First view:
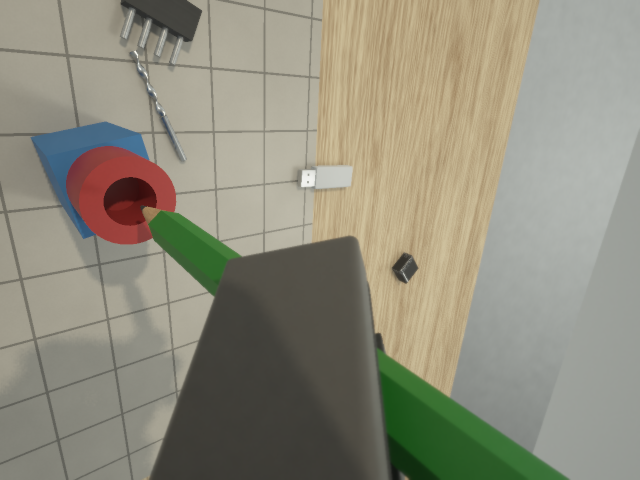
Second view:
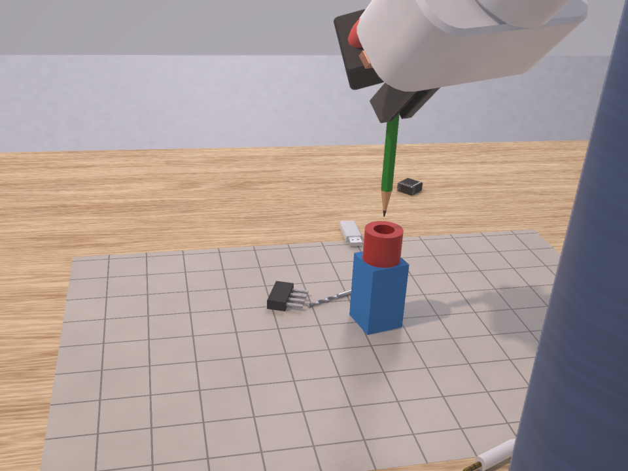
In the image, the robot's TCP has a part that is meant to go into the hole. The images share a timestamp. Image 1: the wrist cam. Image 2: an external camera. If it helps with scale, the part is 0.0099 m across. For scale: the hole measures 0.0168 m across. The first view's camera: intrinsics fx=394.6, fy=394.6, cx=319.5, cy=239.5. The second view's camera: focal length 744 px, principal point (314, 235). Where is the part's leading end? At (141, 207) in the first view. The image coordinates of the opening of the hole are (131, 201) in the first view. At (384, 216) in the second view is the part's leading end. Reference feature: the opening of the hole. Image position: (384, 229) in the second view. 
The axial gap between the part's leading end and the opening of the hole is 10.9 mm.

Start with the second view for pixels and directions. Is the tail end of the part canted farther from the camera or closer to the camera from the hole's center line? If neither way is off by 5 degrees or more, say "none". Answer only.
none
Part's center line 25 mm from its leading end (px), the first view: (169, 228)
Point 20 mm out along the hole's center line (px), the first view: (149, 217)
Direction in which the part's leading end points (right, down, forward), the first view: [-0.62, -0.30, 0.72]
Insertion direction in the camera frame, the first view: [-0.62, -0.30, 0.72]
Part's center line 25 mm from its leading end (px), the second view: (386, 187)
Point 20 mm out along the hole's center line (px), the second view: (386, 206)
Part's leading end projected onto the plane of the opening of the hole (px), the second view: (382, 229)
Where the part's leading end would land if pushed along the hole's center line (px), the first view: (132, 199)
